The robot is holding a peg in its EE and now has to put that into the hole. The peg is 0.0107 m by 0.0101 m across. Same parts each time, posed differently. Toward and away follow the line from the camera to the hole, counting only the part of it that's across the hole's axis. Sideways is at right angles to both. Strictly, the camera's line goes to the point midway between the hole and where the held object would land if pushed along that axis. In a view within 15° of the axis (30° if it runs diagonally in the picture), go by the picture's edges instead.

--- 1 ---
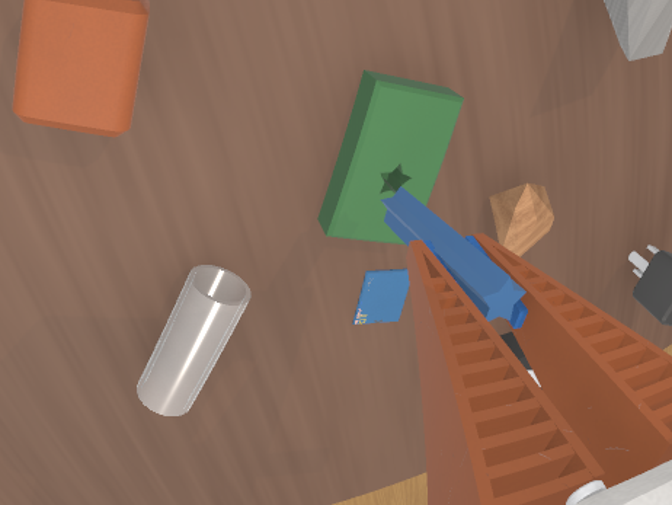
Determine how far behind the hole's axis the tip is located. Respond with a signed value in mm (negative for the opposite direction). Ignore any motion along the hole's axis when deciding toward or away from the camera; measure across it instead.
-8.5
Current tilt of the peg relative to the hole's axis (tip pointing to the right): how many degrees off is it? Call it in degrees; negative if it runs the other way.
-5
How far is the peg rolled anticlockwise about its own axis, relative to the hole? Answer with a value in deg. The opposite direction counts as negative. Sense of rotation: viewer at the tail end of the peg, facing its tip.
+8
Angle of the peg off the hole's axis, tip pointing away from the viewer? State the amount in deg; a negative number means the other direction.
+5
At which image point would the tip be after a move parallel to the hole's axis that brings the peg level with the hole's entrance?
(370, 171)

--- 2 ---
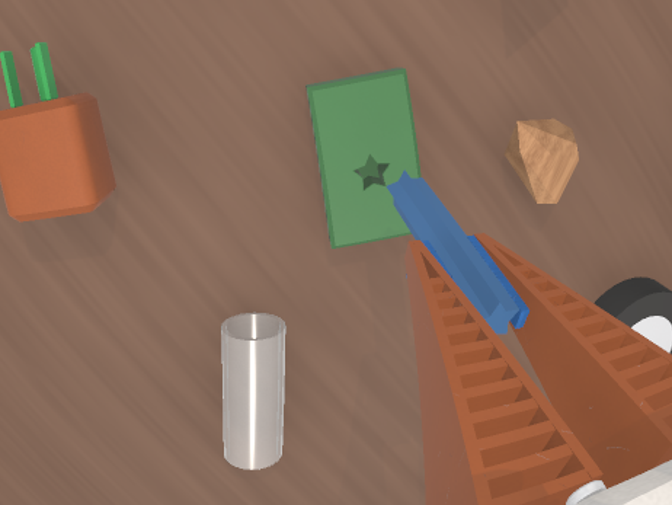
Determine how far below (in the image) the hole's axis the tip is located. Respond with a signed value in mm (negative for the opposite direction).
-1.1
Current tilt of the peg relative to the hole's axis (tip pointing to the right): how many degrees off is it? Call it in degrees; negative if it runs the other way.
-11
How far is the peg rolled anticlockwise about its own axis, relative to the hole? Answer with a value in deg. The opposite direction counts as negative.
-2
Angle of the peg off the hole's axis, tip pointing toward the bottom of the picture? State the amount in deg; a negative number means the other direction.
-17
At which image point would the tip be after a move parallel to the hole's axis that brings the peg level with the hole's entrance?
(389, 169)

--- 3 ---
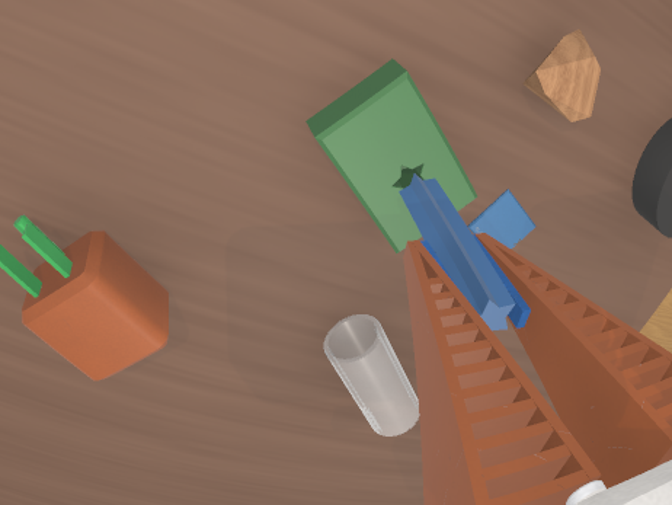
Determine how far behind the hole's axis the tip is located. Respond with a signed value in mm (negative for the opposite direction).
-4.6
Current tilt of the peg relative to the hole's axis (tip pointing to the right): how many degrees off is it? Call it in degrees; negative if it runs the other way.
+3
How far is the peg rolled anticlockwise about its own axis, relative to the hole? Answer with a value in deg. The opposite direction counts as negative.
-16
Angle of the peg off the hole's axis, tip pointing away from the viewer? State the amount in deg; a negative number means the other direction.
+4
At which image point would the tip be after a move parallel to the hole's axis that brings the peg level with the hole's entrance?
(402, 169)

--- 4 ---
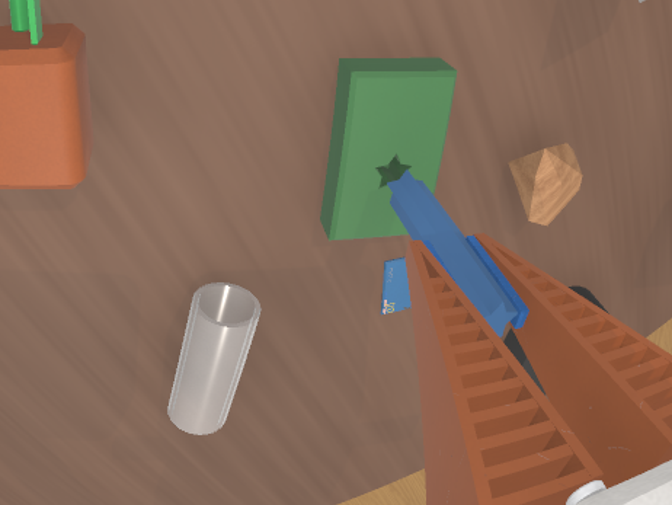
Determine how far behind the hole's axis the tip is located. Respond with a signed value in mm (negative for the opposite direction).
0.0
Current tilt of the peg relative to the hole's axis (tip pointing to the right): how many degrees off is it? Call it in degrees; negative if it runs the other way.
0
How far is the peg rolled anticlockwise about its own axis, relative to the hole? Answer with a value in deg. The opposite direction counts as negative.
0
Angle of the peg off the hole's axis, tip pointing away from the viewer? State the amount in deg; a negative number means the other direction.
0
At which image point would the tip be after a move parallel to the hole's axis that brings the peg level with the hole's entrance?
(393, 173)

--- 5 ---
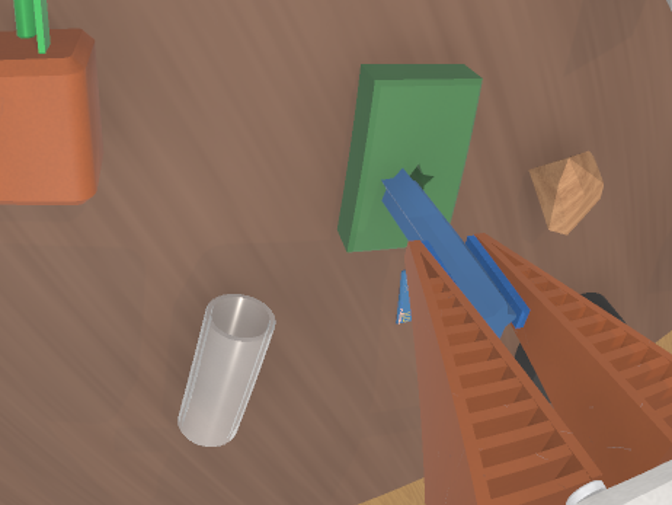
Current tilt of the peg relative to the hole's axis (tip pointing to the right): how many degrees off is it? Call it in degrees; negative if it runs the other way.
-2
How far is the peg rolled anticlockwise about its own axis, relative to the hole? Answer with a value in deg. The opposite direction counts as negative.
-7
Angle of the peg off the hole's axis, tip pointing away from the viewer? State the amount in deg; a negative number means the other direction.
-2
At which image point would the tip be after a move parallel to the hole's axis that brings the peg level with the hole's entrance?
(396, 185)

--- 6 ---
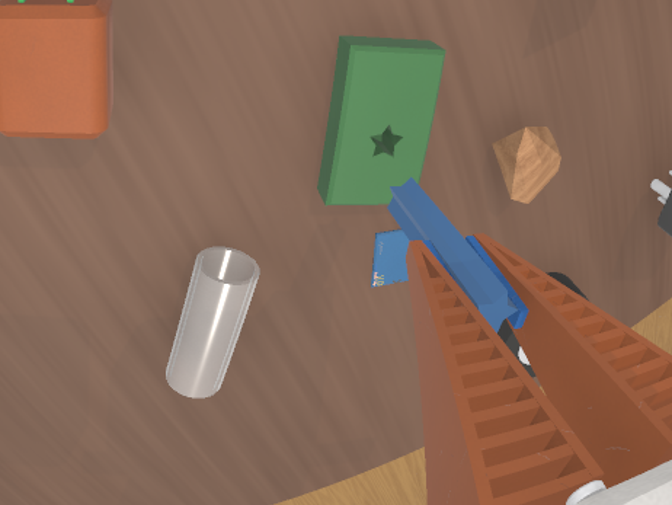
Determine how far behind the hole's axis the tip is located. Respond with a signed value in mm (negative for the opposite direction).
+0.9
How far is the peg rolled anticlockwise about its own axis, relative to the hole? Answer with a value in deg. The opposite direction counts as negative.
-12
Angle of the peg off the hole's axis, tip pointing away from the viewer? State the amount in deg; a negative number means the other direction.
+3
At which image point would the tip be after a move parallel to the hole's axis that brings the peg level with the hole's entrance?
(374, 155)
